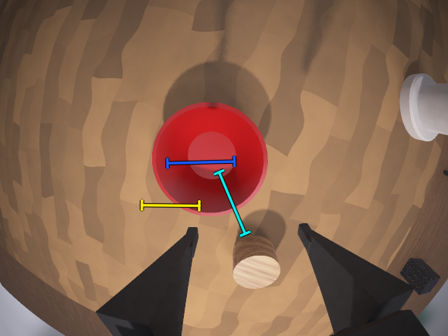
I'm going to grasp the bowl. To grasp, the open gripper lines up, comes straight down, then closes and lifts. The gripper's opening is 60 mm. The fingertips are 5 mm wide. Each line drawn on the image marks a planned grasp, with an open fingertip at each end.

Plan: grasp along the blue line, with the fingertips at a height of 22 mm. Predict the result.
A finger hits the bowl on the way in.
